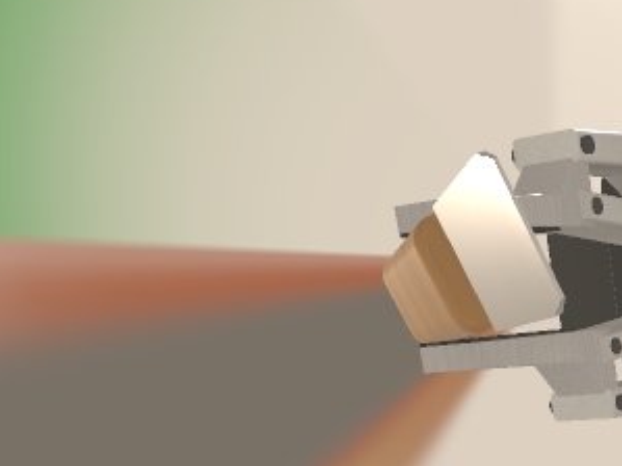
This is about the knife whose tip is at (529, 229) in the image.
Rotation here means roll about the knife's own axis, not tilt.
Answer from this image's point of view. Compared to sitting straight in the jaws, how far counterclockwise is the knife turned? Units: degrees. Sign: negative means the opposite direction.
19
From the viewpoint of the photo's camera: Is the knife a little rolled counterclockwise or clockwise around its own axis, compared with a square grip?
Counterclockwise
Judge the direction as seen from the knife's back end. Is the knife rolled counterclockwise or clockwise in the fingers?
Clockwise
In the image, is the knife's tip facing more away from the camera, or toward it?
Toward
